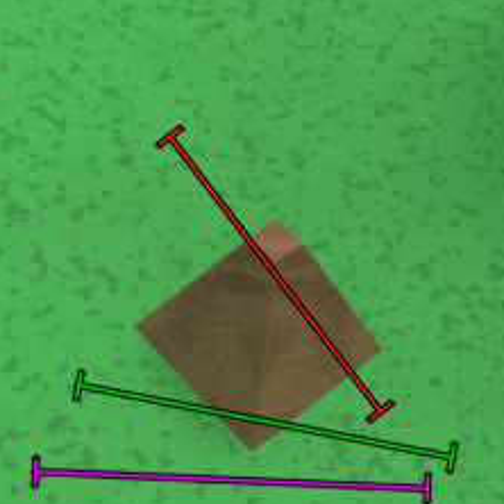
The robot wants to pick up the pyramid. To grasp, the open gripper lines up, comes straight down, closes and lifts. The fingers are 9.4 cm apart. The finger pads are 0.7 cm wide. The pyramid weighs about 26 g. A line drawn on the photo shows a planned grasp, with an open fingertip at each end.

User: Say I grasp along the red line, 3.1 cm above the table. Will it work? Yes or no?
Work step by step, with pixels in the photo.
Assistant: Open fingertips: (169, 136) and (380, 411)
Way in: clear.
The fingers overlap it by 1.5 cm from their tips.
Width at the pads: 2.2 cm
Once gripped, the pads press on it about 25° from head-on.
Weight: about 26 g
Center of mass: (262, 310), 0.1 cm horizontally from the middle of where it's gripped
The pads can hold that.
Answer: Yes
